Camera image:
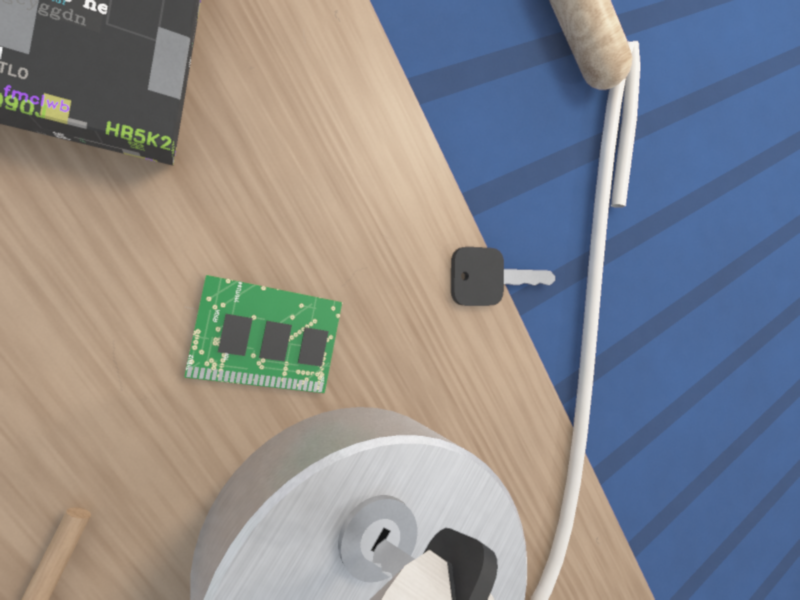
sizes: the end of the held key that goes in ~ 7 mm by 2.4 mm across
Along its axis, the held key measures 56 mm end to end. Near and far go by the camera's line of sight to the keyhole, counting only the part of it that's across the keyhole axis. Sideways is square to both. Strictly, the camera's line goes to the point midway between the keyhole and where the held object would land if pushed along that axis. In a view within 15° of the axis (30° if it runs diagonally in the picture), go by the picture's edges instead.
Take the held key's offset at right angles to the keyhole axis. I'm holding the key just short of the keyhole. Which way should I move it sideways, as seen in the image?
Right.
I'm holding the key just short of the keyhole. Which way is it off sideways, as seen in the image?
Left.
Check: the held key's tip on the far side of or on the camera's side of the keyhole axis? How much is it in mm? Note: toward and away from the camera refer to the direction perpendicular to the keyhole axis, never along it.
Camera's side, 3 mm
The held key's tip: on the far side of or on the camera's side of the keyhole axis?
Camera's side
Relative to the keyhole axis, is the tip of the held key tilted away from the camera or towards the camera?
Away
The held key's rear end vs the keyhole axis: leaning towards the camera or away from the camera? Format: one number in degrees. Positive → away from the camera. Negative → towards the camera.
-16
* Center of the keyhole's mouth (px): (380, 540)
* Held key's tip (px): (378, 551)
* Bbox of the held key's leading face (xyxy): [373, 545, 384, 557]
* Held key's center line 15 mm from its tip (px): (395, 564)
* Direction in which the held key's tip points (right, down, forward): [-0.33, 0.27, 0.90]
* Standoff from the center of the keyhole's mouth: 7 mm
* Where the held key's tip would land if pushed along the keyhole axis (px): (369, 538)
